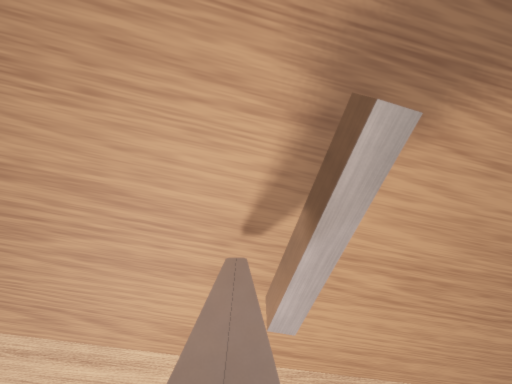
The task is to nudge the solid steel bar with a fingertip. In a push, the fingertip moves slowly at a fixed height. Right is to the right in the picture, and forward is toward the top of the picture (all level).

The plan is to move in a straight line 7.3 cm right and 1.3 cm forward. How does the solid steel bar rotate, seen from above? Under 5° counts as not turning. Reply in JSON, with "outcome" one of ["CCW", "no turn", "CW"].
{"outcome": "CCW"}

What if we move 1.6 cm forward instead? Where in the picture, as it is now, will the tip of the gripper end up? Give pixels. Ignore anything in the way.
(235, 240)

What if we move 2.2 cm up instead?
(234, 288)
